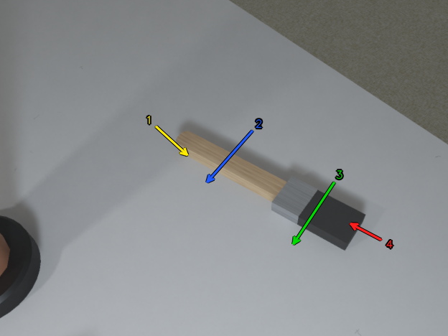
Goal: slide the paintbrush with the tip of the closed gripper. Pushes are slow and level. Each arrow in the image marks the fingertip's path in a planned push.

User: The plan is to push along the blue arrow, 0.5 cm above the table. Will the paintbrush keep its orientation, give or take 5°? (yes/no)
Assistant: no
